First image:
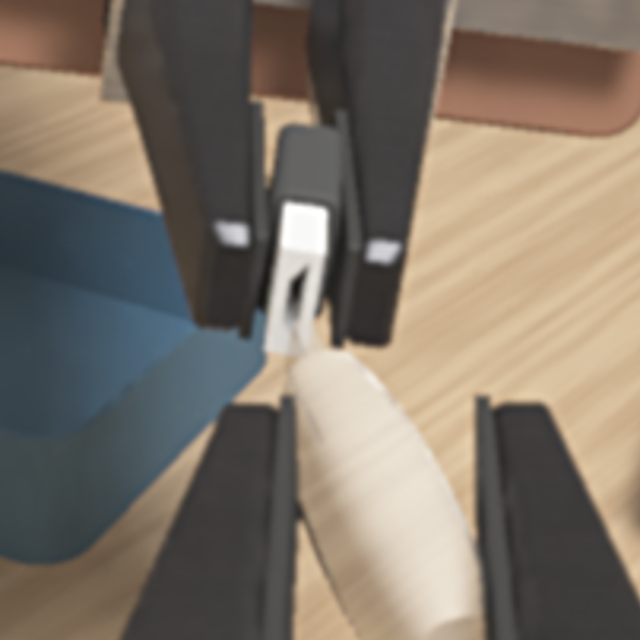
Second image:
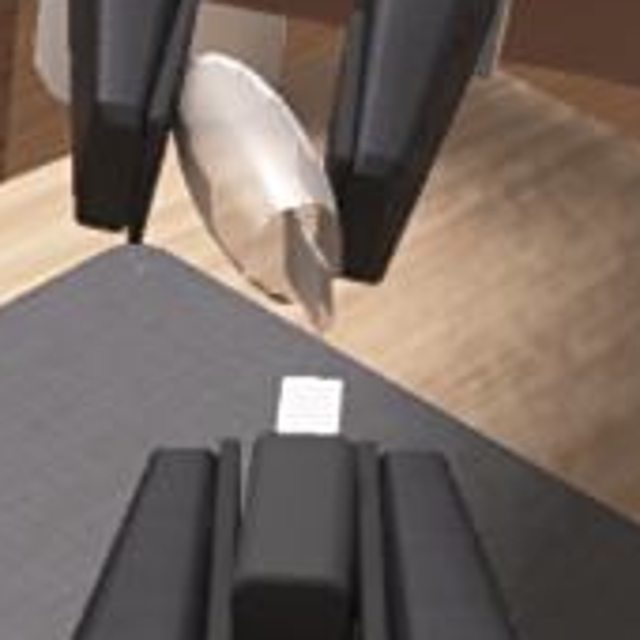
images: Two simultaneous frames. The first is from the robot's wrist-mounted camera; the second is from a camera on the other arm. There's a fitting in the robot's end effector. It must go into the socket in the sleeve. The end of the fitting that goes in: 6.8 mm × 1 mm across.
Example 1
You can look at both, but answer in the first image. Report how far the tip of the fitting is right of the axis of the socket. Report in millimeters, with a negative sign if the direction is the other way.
0.1
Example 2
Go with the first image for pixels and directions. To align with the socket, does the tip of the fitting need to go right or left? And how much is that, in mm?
0.1 mm left
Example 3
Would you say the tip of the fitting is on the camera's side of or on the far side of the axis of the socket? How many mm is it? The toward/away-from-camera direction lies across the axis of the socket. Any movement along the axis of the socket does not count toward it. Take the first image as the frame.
4.2 mm to the camera's side
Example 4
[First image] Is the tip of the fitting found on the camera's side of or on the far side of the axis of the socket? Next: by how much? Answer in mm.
4.2 mm to the camera's side
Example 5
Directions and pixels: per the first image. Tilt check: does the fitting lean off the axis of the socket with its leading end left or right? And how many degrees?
20 deg left
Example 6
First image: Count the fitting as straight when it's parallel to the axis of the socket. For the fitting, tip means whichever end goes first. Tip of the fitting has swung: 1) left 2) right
1
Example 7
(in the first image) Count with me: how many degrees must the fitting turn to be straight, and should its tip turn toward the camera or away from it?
4 degrees, away from the camera.
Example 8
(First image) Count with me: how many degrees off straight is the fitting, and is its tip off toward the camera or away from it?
4 degrees, toward the camera.
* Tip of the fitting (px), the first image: (292, 343)
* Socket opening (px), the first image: (294, 302)
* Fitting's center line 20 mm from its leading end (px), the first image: (367, 493)
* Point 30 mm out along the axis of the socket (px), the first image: (280, 500)
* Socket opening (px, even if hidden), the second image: (312, 450)
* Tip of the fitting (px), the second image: (326, 298)
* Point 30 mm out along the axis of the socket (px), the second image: (334, 240)
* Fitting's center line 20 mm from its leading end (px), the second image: (258, 185)
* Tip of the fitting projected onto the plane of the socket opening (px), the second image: (316, 398)
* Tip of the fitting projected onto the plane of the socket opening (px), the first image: (298, 263)
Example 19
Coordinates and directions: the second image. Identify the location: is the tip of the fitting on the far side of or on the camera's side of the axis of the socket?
Camera's side
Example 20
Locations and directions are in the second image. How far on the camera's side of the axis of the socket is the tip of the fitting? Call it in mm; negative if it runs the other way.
4.2
